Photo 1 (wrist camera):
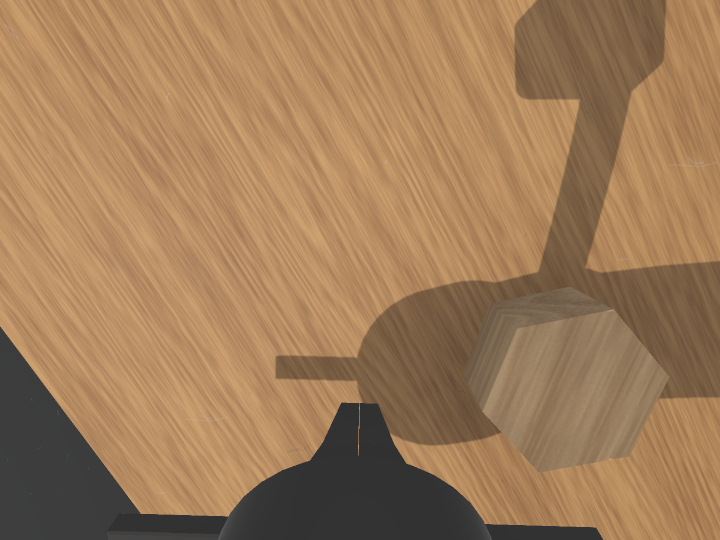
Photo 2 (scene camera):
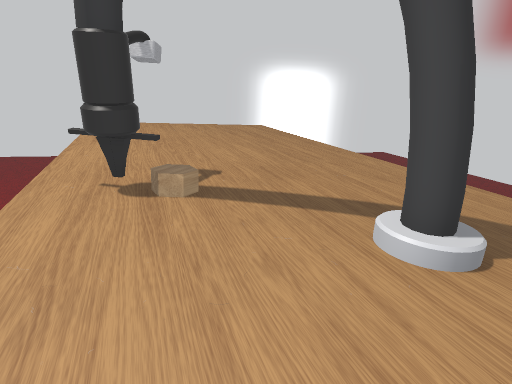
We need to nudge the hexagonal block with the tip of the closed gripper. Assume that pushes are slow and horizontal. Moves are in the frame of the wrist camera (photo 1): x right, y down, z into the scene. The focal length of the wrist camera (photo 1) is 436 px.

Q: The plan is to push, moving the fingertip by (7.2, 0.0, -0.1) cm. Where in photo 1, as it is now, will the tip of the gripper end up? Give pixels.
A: (560, 411)

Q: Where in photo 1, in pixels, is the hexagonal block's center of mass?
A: (555, 374)

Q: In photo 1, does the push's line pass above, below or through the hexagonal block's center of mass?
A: Below it

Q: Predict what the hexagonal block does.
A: It slides, and turns counterclockwise by about 30° (seen from above).

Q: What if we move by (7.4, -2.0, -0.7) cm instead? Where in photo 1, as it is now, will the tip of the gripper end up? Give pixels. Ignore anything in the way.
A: (573, 356)

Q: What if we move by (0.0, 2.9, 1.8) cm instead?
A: (359, 467)

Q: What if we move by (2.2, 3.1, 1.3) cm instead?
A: (415, 478)
